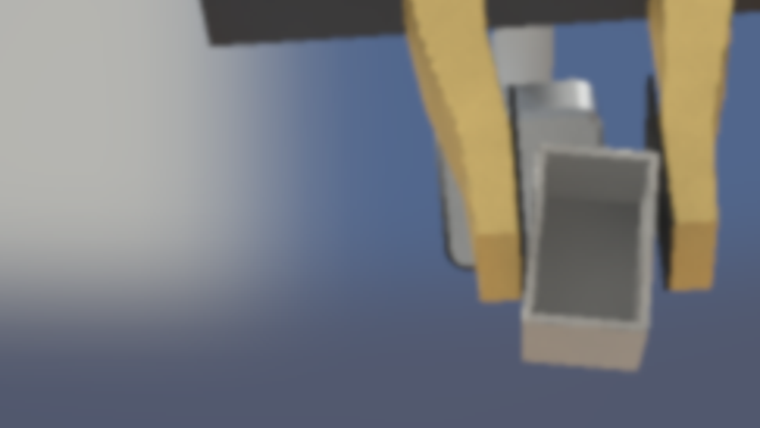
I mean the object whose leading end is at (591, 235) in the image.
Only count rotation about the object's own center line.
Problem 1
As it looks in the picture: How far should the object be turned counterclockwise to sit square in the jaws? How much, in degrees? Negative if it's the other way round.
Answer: 9
